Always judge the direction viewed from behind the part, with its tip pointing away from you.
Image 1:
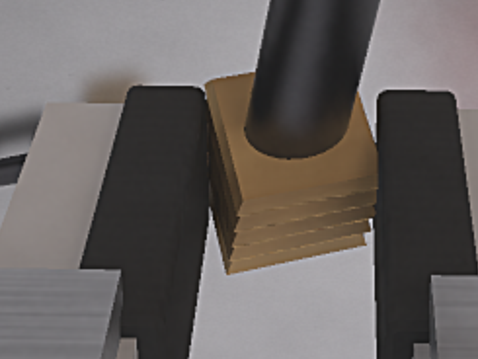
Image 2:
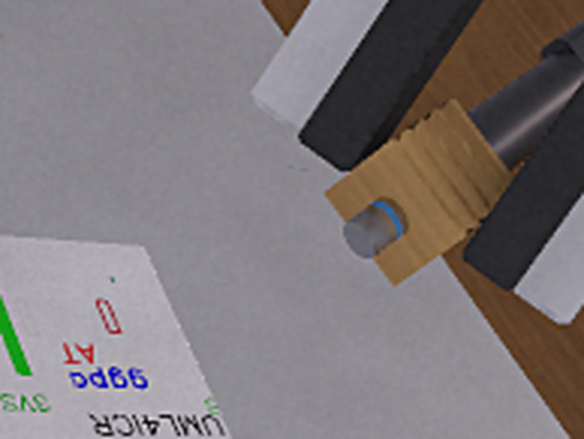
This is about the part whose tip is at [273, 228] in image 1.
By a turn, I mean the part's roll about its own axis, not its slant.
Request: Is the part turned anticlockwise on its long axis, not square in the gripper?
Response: yes
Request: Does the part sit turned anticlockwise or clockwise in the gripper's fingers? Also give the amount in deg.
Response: anticlockwise, 16.6 degrees
